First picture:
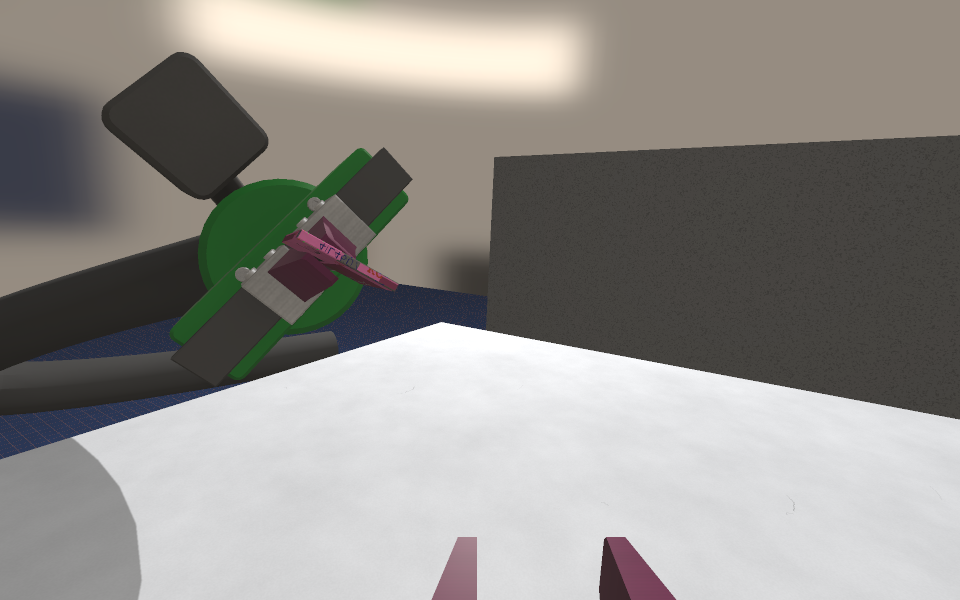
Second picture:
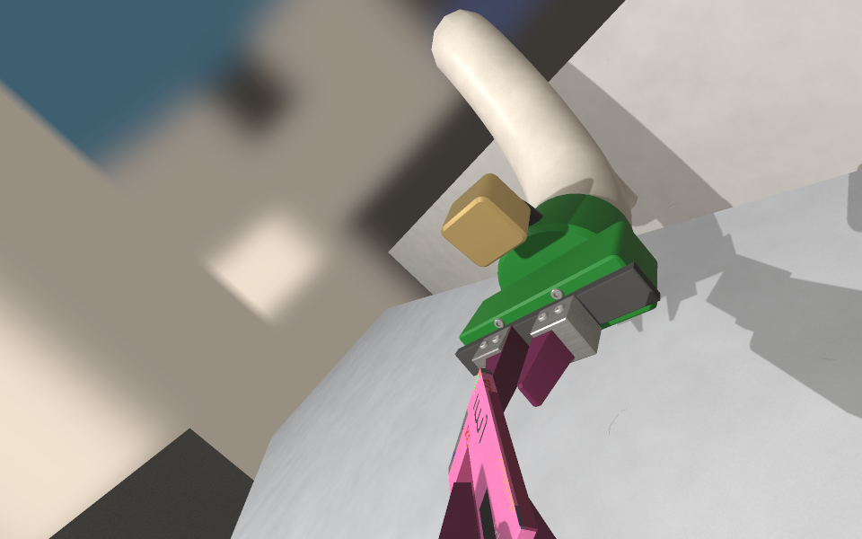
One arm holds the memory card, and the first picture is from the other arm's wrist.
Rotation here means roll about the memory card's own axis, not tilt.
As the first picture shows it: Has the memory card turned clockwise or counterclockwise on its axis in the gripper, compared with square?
counterclockwise
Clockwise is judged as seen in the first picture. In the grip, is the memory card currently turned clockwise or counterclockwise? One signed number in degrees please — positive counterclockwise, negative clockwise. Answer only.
14
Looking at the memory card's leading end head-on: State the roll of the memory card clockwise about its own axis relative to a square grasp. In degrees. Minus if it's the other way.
-14
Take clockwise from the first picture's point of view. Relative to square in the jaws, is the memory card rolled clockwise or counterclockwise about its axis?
counterclockwise
